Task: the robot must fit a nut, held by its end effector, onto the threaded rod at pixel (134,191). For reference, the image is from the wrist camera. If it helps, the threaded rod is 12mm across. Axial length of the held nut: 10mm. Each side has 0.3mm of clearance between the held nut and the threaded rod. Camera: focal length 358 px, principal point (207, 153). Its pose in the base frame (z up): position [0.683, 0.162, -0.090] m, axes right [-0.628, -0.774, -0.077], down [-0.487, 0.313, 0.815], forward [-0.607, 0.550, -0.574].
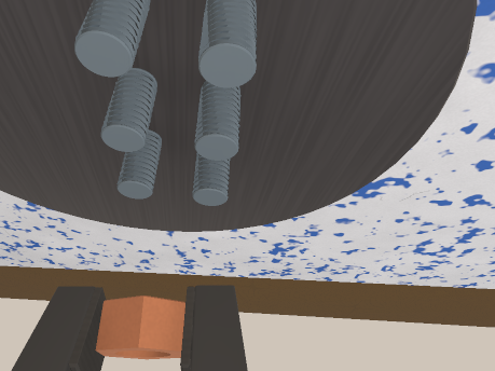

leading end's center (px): (147, 306)
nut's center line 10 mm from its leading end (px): (143, 353)
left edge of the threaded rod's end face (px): (116, 188)
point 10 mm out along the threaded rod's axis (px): (128, 219)
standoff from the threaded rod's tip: 36.5 mm
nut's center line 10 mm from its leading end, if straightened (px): (140, 353)
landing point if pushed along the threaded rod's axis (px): (168, 178)

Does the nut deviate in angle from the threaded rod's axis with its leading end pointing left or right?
left

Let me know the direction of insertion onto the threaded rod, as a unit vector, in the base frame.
[0.00, 0.00, -1.00]

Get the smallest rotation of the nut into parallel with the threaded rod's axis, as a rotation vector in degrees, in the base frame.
[-3, 2, 0]

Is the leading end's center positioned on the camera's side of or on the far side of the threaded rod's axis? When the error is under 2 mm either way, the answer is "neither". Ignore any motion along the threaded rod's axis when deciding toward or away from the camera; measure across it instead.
camera's side

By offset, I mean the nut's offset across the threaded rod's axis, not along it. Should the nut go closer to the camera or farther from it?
Farther

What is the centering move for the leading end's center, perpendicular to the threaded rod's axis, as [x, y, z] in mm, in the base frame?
[0.2, 15.3, 0.0]
